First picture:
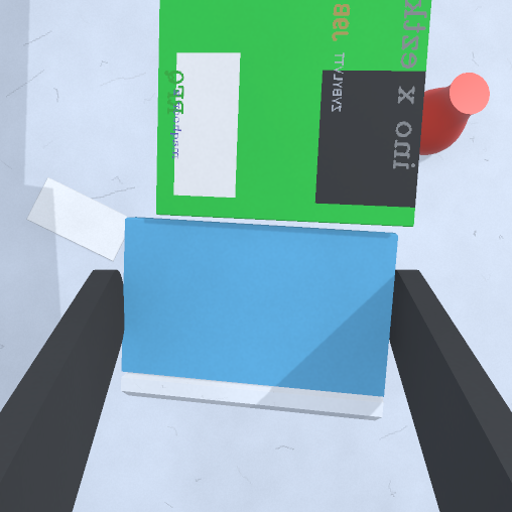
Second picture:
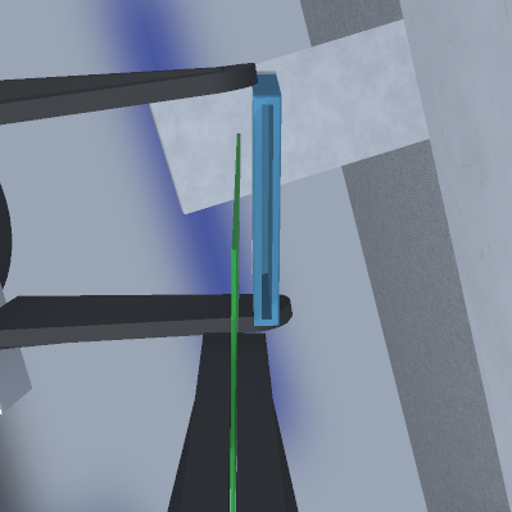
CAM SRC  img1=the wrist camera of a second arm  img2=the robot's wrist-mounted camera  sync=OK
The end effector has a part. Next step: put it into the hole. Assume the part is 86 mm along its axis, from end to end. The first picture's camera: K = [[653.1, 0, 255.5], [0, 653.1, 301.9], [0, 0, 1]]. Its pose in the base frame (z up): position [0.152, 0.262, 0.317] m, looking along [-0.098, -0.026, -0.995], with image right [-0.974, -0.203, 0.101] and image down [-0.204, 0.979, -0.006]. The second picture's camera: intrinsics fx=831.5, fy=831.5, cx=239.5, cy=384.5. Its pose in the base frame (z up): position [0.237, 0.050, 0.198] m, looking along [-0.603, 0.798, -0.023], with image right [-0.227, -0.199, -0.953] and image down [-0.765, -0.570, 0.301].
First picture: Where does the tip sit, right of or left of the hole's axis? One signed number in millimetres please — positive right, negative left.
4

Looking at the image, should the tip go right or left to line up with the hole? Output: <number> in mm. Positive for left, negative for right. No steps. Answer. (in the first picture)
4

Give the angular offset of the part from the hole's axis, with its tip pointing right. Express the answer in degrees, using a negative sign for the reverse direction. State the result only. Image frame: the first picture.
1

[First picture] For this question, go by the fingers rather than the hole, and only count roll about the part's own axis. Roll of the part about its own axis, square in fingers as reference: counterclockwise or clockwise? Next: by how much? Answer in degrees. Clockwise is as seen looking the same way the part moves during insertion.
0°

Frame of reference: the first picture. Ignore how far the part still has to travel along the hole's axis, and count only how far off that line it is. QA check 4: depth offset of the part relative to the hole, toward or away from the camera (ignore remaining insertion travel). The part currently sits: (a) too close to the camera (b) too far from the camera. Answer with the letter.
a

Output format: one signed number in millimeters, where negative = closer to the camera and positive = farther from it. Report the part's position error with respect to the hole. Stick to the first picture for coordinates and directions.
-8

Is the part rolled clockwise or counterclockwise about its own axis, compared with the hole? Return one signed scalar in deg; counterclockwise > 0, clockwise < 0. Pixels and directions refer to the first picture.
-1

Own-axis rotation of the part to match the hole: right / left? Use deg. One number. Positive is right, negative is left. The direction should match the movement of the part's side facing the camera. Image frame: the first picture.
1
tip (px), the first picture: (280, 220)
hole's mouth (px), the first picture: (259, 224)
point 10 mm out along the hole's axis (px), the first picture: (262, 178)
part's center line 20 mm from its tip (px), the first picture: (285, 121)
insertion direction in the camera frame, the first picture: [-0.05, 0.99, 0.15]
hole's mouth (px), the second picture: (267, 218)
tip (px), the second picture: (237, 241)
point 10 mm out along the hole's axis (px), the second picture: (268, 231)
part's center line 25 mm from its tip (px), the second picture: (236, 276)
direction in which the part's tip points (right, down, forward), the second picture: [0.01, -0.47, 0.88]
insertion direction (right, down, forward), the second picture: [0.00, -0.48, 0.88]
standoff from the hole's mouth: 1 mm
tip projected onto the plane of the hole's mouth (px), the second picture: (237, 239)
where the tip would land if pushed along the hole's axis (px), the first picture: (280, 227)

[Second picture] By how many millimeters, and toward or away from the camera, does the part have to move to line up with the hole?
5 mm toward the camera.

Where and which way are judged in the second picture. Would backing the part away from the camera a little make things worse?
Yes
